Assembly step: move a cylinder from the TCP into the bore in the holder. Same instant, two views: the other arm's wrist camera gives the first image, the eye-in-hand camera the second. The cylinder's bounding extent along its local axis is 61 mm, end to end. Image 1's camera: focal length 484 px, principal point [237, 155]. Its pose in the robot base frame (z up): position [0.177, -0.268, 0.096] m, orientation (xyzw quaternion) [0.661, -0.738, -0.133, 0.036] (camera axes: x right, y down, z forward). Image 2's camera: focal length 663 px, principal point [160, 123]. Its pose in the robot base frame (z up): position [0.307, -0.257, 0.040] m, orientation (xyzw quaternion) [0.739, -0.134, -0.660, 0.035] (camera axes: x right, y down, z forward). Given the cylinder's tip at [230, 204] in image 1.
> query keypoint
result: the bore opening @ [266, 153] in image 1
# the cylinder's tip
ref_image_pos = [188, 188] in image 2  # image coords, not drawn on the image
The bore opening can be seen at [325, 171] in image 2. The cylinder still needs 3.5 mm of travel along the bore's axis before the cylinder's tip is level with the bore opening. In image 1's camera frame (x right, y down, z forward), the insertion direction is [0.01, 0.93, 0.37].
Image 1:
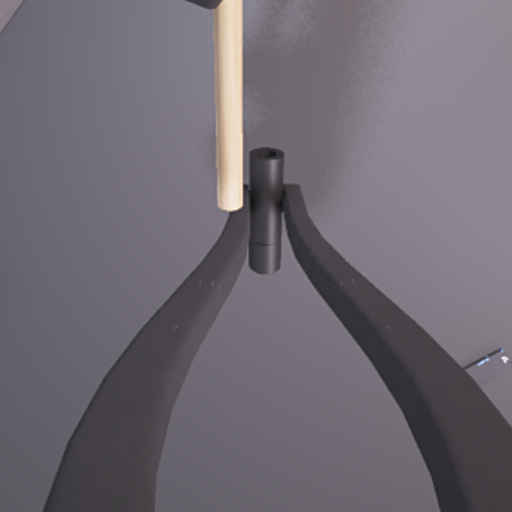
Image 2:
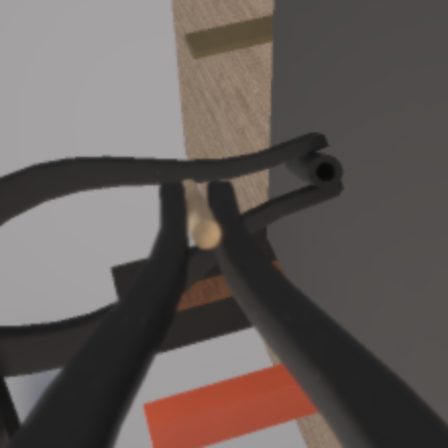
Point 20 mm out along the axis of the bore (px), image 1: [268, 69]
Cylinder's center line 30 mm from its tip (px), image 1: [227, 25]
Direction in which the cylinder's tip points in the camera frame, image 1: [0.01, 0.93, 0.37]
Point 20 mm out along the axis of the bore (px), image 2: [348, 179]
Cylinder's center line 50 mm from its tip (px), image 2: [201, 221]
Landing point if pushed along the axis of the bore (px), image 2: [188, 186]
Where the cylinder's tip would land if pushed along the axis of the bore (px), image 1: [230, 222]
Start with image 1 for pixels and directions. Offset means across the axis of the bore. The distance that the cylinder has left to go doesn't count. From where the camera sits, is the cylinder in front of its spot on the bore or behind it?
in front
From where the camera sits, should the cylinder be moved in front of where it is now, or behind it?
behind
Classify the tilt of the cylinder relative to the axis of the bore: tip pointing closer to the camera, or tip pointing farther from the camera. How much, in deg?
0 degrees
